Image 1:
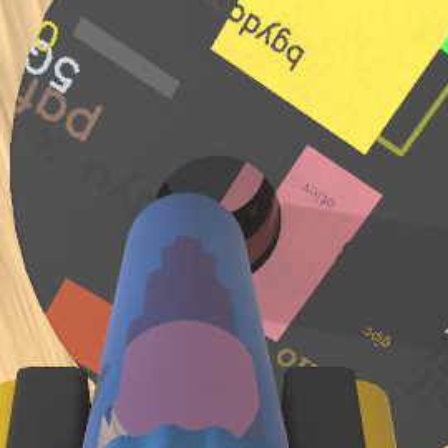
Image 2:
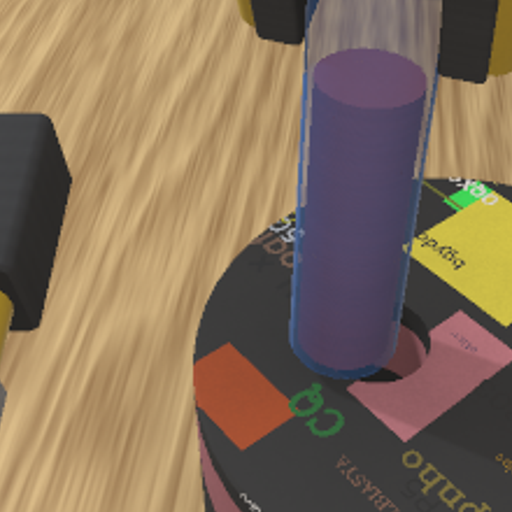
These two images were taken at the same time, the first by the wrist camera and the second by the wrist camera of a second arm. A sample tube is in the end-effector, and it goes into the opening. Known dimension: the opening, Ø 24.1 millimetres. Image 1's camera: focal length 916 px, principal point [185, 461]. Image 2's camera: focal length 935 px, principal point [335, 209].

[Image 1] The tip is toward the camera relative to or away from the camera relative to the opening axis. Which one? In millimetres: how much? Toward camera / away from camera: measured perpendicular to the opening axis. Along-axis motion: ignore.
Away, 5 mm
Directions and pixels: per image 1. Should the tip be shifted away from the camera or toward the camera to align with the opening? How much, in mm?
Toward, 5 mm
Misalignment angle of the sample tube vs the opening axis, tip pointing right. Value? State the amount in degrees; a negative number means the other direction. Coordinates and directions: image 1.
-1
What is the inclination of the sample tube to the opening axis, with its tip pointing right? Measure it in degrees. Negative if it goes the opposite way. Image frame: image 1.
-1
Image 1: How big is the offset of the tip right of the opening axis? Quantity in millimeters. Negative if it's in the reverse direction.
-6
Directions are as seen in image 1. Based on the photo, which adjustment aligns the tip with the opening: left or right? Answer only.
Right
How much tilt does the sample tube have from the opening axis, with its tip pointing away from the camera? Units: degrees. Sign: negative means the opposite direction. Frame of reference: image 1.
1
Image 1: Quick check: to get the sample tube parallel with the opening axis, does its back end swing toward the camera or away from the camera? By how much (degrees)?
Away, 1°
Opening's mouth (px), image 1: [216, 222]
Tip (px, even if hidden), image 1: [185, 252]
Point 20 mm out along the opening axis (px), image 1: [217, 255]
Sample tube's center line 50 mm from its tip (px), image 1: [185, 352]
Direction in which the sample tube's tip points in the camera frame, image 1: [0.00, -0.48, 0.88]
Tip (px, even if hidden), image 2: [342, 340]
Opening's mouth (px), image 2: [373, 338]
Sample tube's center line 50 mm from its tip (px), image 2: [363, 143]
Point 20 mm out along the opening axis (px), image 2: [380, 270]
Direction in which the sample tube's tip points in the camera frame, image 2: [-0.07, 0.77, 0.63]
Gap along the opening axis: 2 mm
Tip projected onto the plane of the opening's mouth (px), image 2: [342, 348]
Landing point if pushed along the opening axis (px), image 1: [186, 248]
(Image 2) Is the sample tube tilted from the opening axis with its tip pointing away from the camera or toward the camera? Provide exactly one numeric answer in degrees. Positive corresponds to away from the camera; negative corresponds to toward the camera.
-1
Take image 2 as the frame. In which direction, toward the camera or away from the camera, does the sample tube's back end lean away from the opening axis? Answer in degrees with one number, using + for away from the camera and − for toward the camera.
1
